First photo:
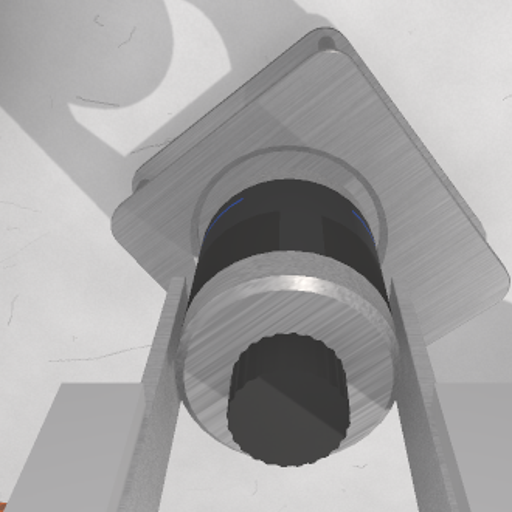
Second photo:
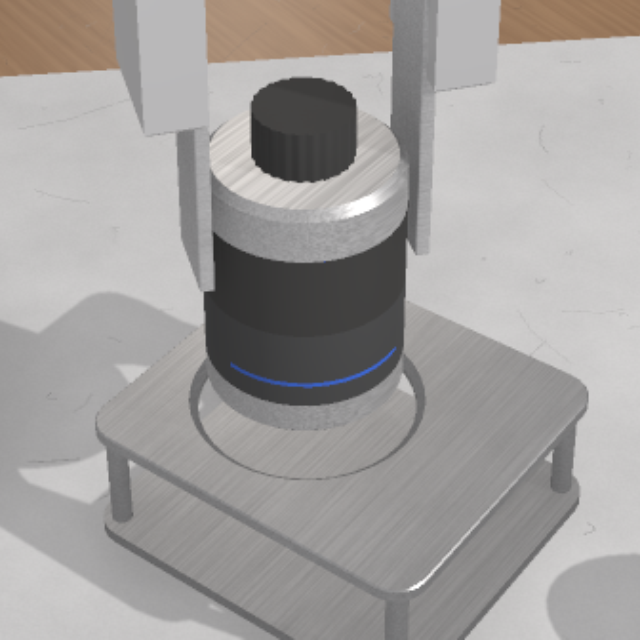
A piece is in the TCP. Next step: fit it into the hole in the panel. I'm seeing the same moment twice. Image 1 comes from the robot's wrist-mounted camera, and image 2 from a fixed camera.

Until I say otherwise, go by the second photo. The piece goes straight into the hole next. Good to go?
Yes. It's lined up and straight, so slide it straight in.
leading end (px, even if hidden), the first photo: x=288, y=245
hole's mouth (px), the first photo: x=288, y=240
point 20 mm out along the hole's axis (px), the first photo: x=288, y=273
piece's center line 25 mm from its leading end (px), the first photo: x=288, y=291
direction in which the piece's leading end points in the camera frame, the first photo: [0.00, -0.46, 0.89]
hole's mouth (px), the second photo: x=307, y=395
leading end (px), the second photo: x=304, y=369
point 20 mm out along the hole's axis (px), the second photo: x=306, y=329
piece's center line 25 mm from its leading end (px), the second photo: x=304, y=284
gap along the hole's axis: 6.8 mm
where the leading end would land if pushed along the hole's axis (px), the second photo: x=305, y=391
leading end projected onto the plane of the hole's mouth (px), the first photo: x=288, y=234
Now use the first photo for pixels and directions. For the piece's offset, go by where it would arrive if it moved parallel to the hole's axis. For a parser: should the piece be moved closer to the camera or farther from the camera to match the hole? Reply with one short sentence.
It should be moved farther from the camera.
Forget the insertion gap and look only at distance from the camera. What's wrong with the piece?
Too close to the camera.
